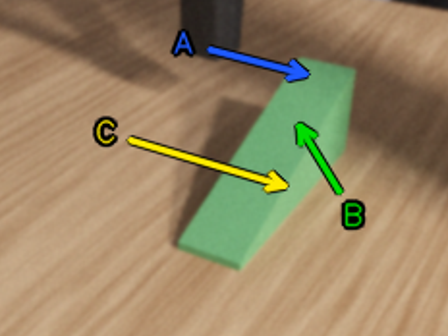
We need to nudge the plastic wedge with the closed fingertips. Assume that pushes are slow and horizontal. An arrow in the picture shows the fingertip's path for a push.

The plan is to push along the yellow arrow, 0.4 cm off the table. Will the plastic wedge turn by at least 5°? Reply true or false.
true
